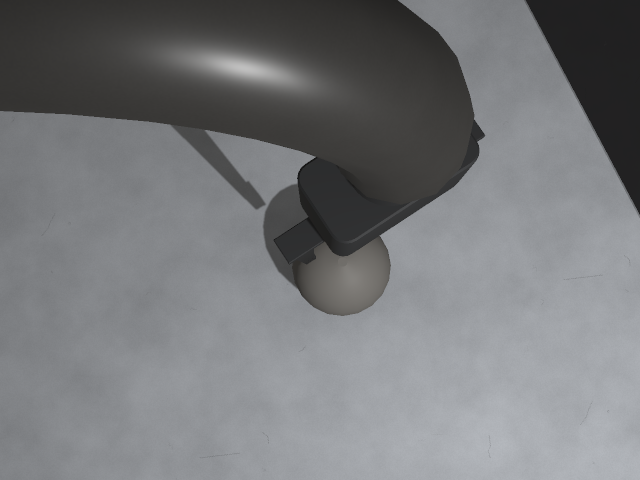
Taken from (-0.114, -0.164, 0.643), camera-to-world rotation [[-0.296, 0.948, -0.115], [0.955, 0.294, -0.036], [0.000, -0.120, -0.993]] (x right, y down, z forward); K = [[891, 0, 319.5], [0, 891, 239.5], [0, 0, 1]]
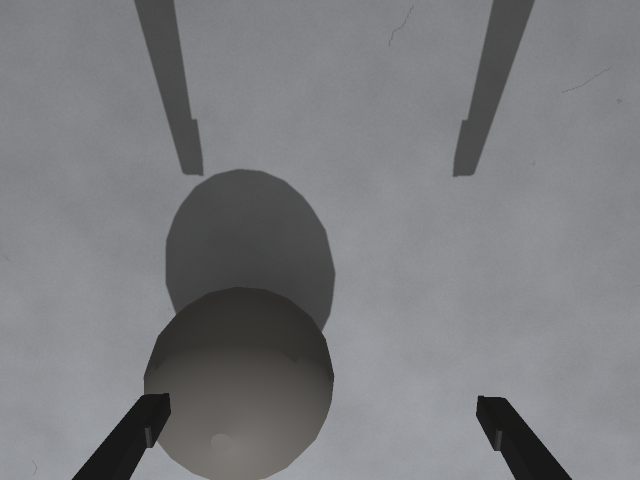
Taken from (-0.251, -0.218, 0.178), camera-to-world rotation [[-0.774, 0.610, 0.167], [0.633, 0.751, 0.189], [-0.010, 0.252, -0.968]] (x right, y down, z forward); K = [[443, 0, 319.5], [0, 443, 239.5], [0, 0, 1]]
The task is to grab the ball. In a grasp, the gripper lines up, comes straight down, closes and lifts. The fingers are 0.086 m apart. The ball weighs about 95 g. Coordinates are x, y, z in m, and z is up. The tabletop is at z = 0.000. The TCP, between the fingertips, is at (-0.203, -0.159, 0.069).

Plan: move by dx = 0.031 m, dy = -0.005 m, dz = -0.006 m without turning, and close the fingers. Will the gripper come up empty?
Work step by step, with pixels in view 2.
Open fingertips: (93, 434) and (376, 437)
Their height above the table: 0.063 m
Way in: clear.
The fingers overlap it by 0.004 m from their tips.
They meet a corner or a slope.
That's too steep for friction to hold.
Answer: Yes.
